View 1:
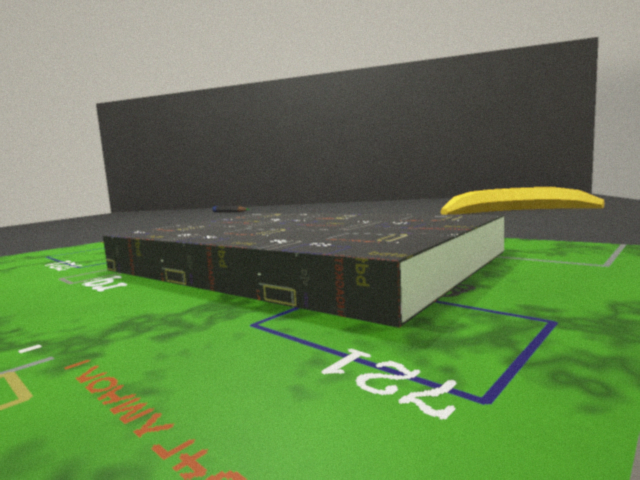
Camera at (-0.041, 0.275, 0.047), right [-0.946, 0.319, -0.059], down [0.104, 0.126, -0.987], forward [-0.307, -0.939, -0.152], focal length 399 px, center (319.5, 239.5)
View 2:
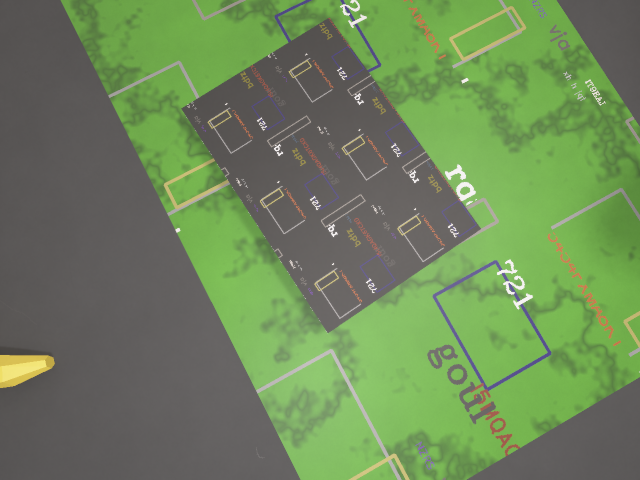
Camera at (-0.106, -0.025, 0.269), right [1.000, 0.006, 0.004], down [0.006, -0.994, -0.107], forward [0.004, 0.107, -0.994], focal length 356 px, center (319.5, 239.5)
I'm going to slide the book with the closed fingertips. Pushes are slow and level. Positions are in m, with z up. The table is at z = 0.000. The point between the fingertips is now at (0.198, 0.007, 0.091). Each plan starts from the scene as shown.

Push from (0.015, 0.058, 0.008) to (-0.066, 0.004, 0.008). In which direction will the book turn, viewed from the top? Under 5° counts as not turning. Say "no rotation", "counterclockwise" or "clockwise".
clockwise

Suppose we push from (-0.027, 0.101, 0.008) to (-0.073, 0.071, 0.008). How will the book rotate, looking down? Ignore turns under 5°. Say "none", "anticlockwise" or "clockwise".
none

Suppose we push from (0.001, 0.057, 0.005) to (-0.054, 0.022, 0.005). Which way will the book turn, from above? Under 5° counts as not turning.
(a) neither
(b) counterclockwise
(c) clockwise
c

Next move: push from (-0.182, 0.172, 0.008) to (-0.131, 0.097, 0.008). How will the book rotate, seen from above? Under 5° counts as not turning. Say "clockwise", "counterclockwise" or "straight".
straight

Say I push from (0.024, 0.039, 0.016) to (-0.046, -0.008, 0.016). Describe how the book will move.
It slides, and turns clockwise by about 25° (seen from above).

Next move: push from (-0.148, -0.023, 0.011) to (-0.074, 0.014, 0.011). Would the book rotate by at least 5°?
Yes.

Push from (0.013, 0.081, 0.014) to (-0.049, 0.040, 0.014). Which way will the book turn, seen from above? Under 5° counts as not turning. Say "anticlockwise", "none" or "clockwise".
clockwise

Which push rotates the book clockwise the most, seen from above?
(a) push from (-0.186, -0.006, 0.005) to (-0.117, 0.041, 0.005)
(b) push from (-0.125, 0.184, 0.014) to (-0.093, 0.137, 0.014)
(b)

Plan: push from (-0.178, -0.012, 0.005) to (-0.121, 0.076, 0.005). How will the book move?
It slides, and turns clockwise by about 30° (seen from above).

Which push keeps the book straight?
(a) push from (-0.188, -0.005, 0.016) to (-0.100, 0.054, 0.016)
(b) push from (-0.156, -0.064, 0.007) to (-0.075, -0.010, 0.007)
(a)
